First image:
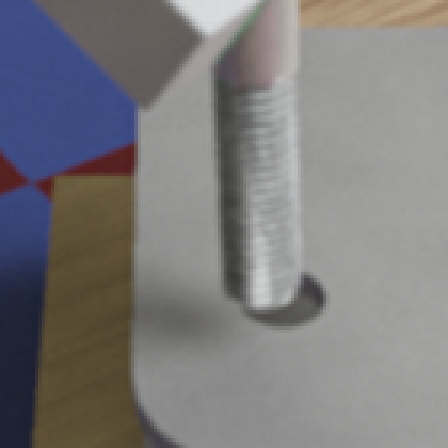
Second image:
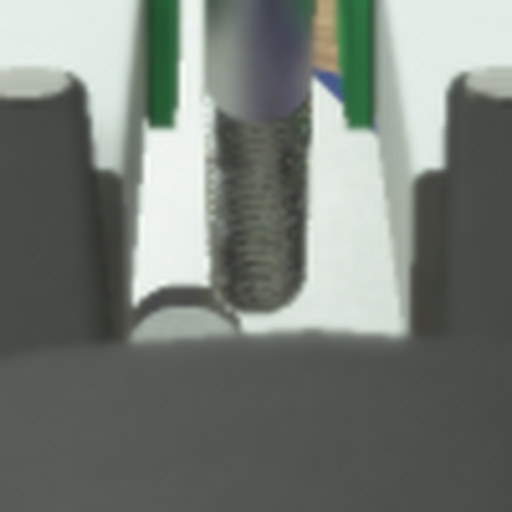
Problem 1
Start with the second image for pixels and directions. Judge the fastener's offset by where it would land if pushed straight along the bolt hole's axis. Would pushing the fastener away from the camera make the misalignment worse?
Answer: Yes

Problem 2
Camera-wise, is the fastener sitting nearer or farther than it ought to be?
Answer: farther

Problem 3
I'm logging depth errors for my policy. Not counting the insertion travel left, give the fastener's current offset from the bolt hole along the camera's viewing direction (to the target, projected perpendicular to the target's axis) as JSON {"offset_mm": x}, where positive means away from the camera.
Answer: {"offset_mm": 1.1}

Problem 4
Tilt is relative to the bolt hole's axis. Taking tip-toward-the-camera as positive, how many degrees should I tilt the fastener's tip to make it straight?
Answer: 2 degrees

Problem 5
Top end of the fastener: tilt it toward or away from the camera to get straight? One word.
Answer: away

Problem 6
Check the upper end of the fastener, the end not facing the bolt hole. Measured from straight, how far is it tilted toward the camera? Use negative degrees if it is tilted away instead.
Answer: 2°

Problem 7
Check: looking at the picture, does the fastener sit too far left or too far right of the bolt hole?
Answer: Too far right

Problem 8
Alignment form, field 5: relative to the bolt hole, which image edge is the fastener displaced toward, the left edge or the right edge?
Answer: Right edge

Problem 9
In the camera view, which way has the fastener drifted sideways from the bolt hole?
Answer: To the right
